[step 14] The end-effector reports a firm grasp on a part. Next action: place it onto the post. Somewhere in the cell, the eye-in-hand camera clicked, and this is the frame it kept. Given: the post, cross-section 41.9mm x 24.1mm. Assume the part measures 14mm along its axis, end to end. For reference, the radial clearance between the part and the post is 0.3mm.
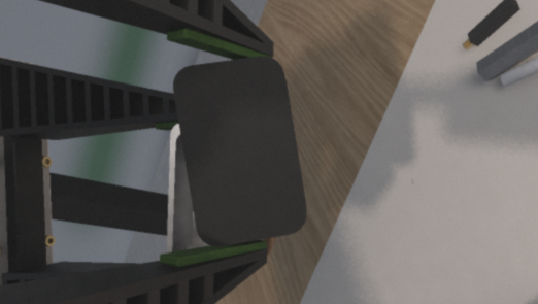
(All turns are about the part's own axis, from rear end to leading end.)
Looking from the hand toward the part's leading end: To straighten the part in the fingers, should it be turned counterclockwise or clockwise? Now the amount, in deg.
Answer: 11° clockwise
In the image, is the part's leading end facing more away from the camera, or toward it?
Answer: away
